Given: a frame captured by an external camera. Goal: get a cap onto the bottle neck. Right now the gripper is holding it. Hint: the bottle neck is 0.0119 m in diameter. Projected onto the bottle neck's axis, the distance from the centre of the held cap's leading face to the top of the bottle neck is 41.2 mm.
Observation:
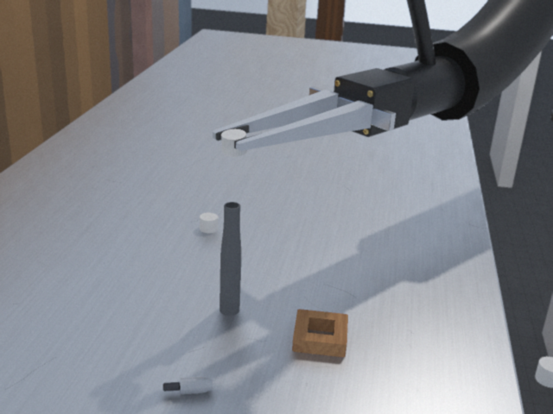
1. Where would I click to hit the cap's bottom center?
(234, 151)
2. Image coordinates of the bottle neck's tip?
(232, 205)
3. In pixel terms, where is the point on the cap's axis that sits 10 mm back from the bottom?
(234, 138)
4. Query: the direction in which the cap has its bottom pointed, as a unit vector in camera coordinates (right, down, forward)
[0.01, 0.86, 0.52]
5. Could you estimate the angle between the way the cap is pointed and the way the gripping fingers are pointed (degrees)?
96 degrees
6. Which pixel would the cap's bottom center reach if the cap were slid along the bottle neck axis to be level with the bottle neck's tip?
(233, 204)
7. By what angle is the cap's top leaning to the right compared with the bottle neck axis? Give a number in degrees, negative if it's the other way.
-4
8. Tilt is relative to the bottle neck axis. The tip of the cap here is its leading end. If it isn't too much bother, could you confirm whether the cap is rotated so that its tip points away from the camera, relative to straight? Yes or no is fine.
Yes
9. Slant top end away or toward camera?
away
